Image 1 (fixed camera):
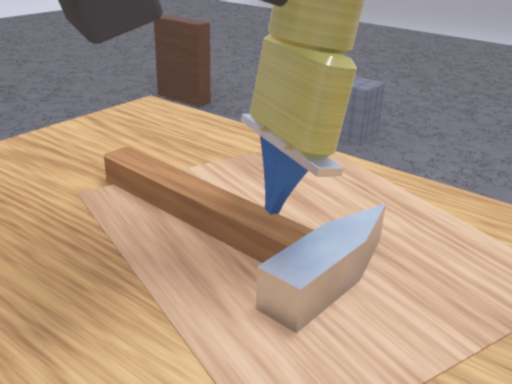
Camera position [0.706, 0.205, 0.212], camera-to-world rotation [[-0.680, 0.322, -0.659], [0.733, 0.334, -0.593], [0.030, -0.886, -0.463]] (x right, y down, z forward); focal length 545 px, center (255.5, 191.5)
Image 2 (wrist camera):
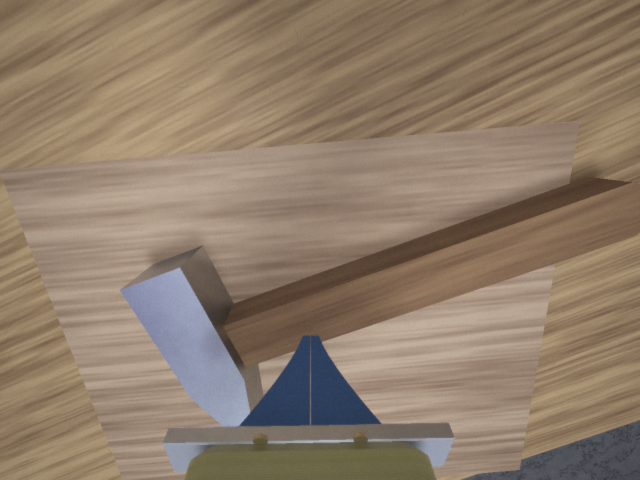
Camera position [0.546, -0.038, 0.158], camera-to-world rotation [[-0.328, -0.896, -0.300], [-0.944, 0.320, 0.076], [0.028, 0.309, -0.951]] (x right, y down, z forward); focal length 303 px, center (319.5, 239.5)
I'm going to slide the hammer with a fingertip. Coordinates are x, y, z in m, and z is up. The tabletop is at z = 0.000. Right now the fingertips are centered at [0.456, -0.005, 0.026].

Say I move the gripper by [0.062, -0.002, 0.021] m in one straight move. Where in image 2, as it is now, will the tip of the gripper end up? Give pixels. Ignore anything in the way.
[261, 243]

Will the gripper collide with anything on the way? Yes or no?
No

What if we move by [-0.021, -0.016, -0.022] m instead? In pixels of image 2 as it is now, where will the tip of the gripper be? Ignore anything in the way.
[348, 337]
